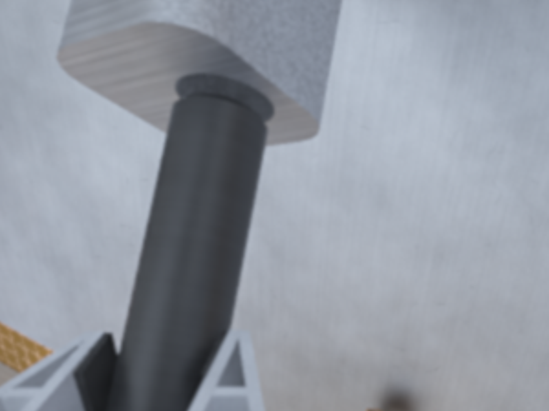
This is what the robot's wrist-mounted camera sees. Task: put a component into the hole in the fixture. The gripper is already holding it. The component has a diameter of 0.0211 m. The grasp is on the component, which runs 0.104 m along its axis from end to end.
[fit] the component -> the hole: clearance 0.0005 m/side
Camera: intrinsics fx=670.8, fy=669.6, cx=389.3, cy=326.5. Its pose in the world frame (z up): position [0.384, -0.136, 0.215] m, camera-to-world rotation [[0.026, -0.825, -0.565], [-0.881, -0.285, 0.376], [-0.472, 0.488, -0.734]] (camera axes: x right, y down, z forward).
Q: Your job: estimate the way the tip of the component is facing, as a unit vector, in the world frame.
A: [0.71, 0.22, -0.67]
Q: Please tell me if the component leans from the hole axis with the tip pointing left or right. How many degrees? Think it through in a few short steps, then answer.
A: Tip at (222, 112)
50 mm back along its center line: (178, 332)
If it were straight, that would be at (178, 332)
The difference has a component of 0.0 px right
At about 5.0 px/mm, that's 0.0 / 5.0 = 0.0 mm
Its back end leans asin(0.0 / 50) = 0° that way
Answer: 0 deg
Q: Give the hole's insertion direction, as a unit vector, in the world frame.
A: [0.71, 0.21, -0.67]
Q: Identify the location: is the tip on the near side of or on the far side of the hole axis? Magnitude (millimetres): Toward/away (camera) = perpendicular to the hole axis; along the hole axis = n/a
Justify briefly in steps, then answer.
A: Tip at (222, 112), hole at (225, 100)
Gap along the axis ≈ 3.1 mm
Pushed straight in, it lands at (225, 100)
Its miss has a component of 0.5 px to the near side
Scale that way ≈ 1.98 px/mm
Offset = 0.5 / 1.98 = 0.3 mm
Answer: near side, 0.3 mm
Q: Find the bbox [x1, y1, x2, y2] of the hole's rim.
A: [174, 73, 274, 124]
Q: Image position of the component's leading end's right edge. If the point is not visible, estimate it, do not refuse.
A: (260, 123)
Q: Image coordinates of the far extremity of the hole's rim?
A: (221, 120)
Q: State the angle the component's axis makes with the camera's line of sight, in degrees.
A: 66 deg
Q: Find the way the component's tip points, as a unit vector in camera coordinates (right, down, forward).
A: [0.14, -0.97, 0.17]
